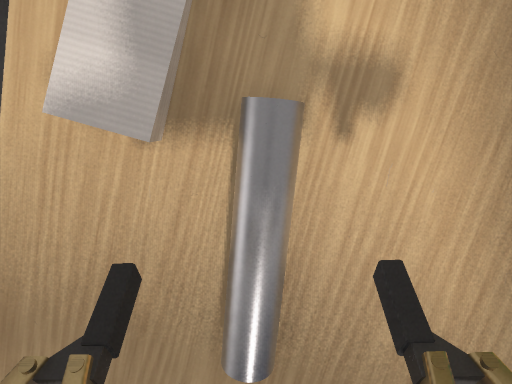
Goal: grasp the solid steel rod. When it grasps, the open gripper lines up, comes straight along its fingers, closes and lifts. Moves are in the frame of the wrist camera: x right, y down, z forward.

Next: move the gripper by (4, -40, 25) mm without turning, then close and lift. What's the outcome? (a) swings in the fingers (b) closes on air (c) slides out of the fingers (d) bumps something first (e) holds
c

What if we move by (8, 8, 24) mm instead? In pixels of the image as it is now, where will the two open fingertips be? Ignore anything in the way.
(173, 275) and (373, 272)

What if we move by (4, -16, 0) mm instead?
(148, 230) and (384, 227)

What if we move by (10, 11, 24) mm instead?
(178, 282) and (377, 279)

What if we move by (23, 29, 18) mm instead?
(204, 324) and (411, 322)

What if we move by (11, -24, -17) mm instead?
(154, 214) and (425, 210)

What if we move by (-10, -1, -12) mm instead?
(100, 277) and (360, 274)

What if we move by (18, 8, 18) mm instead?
(193, 278) and (400, 276)
